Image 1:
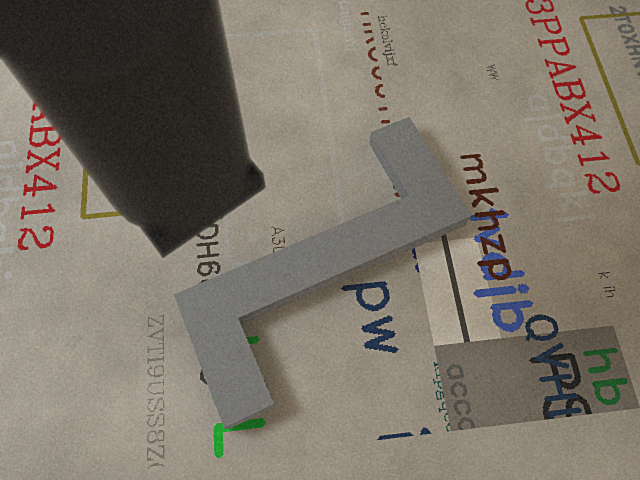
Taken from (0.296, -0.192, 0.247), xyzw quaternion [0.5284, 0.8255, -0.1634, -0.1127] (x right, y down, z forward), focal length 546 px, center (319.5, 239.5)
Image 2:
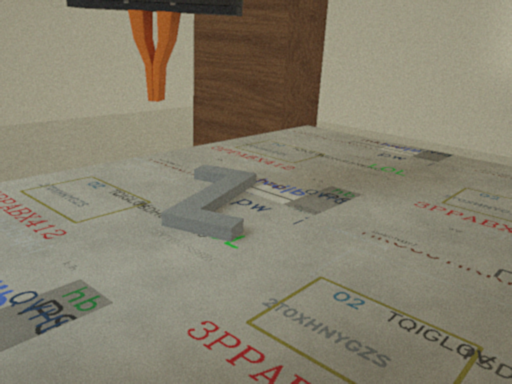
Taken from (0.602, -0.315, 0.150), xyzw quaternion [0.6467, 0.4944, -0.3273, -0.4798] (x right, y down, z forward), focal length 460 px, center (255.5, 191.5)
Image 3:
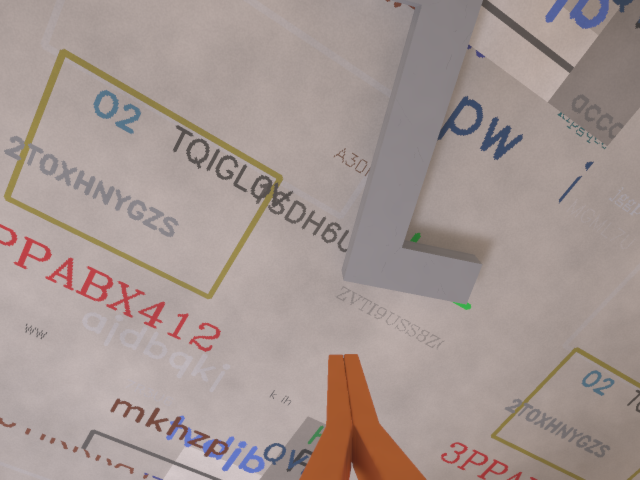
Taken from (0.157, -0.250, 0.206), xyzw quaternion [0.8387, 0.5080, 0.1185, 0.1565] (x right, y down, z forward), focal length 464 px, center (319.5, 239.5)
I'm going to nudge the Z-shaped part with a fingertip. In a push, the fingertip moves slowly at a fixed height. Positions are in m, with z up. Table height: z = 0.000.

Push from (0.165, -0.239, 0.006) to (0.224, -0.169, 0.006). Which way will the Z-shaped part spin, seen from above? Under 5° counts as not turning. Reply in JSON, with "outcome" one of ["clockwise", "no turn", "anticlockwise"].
{"outcome": "clockwise"}
